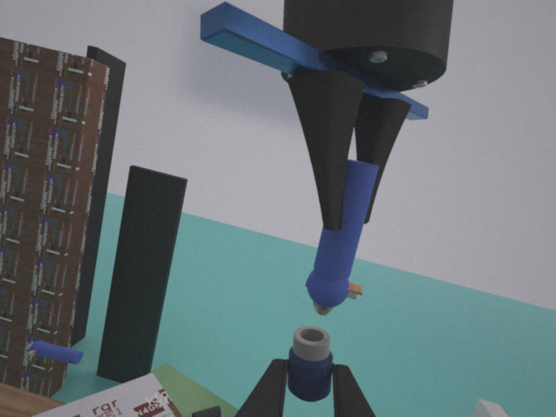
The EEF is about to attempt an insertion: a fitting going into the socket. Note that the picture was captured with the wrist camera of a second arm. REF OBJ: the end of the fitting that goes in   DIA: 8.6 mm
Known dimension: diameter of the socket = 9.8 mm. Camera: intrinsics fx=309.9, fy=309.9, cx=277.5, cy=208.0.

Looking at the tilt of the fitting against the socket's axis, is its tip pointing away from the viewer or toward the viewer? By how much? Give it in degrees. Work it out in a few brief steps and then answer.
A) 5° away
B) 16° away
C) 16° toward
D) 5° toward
If it were straight, the fitting would be seen about 65° from end-on
It's seen about 60° from end-on
Its tail end leans 65 - 60 = 5° toward the viewer, so its tip points away from the viewer
So: A
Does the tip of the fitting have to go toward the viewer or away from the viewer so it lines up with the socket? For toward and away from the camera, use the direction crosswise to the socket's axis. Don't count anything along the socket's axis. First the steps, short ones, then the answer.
Tip at x=321, y=311, socket at x=311, y=334
Gap along the axis ≈ 7.8 mm
Pushed straight in, it lands at x=320, y=329
Its miss has a component of 6.6 px away from the viewer
Scale that way ≈ 1.25 px/mm
Offset = 6.6 / 1.25 = 5.3 mm
So: Toward
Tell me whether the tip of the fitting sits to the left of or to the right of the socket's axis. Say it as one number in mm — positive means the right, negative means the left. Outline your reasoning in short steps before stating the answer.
Tip at x=321, y=311, socket at x=311, y=334
Gap along the axis ≈ 7.8 mm
Pushed straight in, it lands at x=320, y=329
Its miss has a component of 8.0 px to the right
Scale that way ≈ 2.46 px/mm
Offset = 8.0 / 2.46 = 3.3 mm
So: 3.3
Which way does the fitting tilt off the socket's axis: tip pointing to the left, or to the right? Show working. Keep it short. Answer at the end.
Tip at x=321, y=311
50 mm back along its center line: x=350, y=195
If it were straight, that would be at x=329, y=191
The difference has a component of 20.9 px to the right
At about 2.63 px/mm, that's 20.9 / 2.63 = 7.9 mm
Its tail end leans asin(7.9 / 50) = 9° that way, so its tip points to the left
So: Left
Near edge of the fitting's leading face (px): x=321, y=315
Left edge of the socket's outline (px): x=299, y=333
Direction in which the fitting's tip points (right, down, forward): [-0.19, 0.95, 0.23]
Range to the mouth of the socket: 13.6 cm
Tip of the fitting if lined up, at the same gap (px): x=313, y=316
